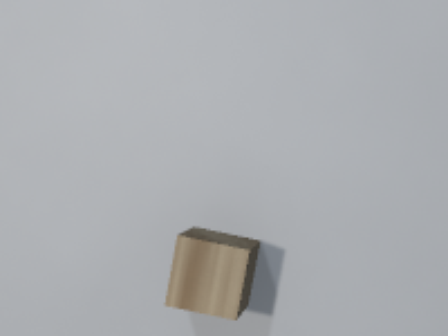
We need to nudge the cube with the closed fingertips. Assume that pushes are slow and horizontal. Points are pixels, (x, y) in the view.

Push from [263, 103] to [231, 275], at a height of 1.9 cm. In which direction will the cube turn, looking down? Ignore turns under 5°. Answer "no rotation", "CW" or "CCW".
CW

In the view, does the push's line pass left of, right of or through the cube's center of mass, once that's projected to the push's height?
Right of it

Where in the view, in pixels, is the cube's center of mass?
[214, 272]

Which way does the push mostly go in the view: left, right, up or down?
down
